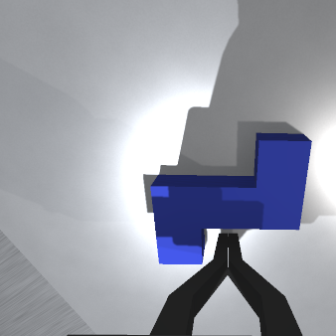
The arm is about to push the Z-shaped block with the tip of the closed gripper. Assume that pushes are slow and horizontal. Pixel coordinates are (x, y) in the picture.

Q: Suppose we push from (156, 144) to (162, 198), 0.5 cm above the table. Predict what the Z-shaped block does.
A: It slides, and turns counterclockwise by about 20° (seen from above).
